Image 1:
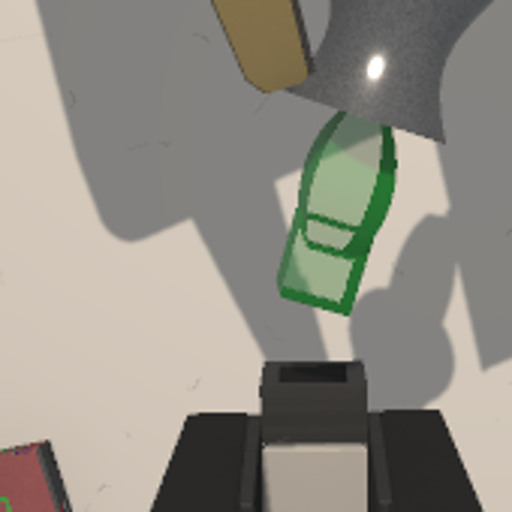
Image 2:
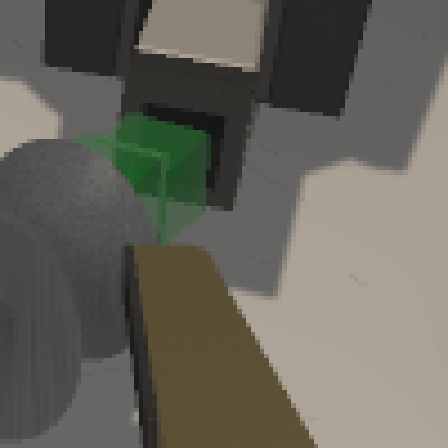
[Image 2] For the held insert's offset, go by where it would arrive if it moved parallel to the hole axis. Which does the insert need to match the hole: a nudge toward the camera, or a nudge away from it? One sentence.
It needs a nudge away from the camera.
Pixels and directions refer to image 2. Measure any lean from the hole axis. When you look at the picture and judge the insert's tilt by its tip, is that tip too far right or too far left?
The tip is too far right.
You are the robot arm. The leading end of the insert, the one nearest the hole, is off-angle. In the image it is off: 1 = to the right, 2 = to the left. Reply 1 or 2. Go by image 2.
1
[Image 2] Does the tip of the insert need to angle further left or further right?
Further left
